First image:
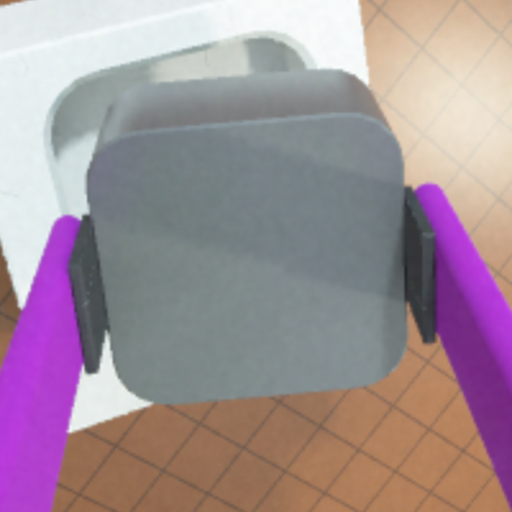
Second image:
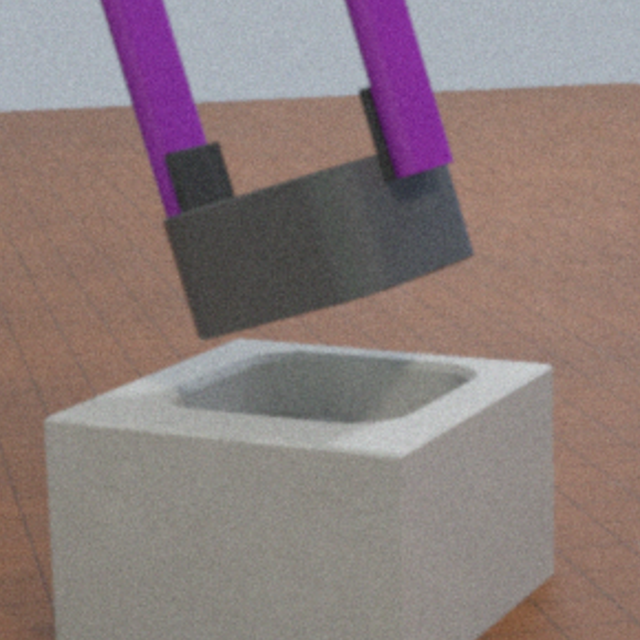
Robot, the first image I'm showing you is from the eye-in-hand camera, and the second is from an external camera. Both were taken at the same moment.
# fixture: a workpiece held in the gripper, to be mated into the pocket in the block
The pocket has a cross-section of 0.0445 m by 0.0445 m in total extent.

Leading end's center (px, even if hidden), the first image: [247, 204]
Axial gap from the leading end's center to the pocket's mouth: 15.6 mm
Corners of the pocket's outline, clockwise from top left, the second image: [150, 402], [271, 349], [485, 368], [382, 425]
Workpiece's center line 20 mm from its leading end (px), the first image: [252, 261]
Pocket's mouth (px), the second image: [322, 384]
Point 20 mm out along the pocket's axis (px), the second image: [319, 274]
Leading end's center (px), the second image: [338, 298]
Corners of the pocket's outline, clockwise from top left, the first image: [38, 94], [305, 26], [340, 265], [104, 342]
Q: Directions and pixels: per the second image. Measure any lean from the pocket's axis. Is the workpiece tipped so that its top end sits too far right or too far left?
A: left
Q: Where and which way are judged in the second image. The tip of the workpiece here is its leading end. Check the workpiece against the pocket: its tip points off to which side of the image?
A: Right
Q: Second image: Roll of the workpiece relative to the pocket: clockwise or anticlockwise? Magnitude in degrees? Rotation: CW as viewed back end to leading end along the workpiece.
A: Clockwise, 5.1 deg
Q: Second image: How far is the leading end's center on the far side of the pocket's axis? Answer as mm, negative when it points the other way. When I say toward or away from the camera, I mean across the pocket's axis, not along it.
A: +0.1
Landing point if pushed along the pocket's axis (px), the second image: [340, 384]
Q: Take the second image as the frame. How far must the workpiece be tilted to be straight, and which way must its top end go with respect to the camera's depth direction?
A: 8.5 degrees, top end toward the camera
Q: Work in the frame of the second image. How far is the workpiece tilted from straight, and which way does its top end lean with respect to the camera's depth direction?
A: 8.5 degrees, top end away from the camera
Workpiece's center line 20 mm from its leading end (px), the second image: [305, 189]
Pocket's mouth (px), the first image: [202, 187]
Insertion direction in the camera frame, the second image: [0.02, 0.98, 0.21]
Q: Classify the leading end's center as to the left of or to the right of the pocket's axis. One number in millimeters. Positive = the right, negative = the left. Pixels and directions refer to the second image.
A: +3.2
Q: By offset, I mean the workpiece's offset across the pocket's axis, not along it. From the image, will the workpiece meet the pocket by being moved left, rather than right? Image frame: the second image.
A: Yes
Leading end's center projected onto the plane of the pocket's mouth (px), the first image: [216, 174]
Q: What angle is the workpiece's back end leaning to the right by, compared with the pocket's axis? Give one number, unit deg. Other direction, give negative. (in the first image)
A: -17.3
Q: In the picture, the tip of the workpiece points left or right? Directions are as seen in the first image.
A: right
